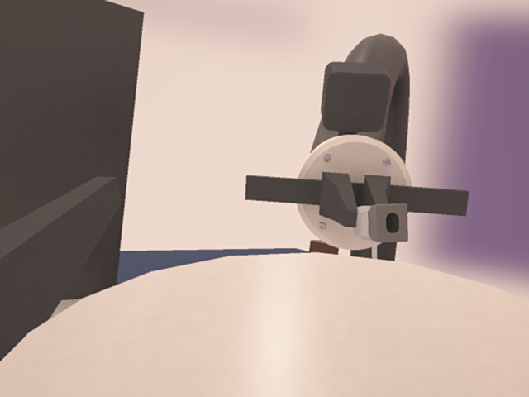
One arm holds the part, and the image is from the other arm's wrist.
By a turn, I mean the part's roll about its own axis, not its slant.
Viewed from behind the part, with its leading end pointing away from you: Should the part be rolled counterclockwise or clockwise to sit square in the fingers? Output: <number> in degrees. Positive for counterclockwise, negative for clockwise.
5

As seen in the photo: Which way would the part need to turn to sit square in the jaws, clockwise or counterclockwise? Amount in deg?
Clockwise, 5 degrees

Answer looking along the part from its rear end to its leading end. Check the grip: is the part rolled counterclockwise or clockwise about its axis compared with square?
Clockwise

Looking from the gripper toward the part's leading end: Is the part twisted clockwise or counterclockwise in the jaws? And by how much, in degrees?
Clockwise, 5 degrees
